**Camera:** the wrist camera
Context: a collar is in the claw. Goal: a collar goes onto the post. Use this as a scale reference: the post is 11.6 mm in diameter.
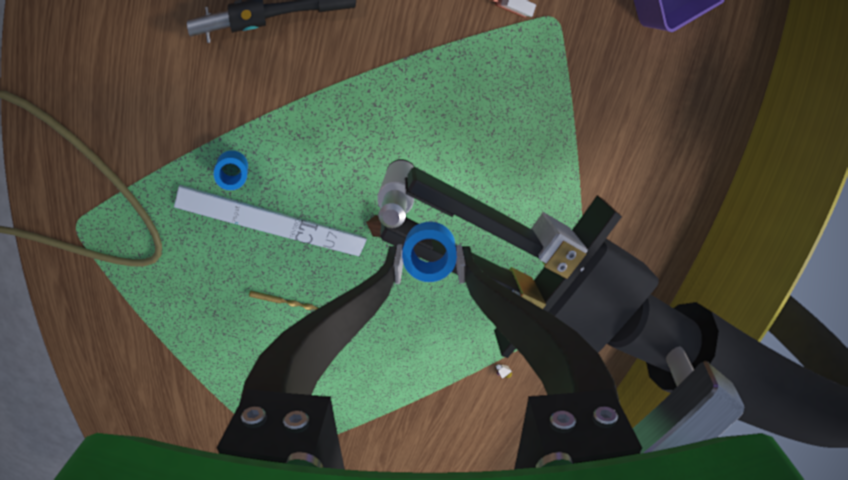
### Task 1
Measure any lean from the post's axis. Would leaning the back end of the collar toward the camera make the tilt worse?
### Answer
Yes

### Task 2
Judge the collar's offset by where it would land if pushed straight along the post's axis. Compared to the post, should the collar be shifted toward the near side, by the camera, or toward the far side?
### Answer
Toward the near side, 7.9 mm.

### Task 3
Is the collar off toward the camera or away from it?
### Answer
away

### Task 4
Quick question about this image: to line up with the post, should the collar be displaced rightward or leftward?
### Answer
It should be displaced leftward.

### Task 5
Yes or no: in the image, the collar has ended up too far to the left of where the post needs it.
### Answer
No

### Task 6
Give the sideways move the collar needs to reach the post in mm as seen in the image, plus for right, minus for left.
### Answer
-18.0 mm
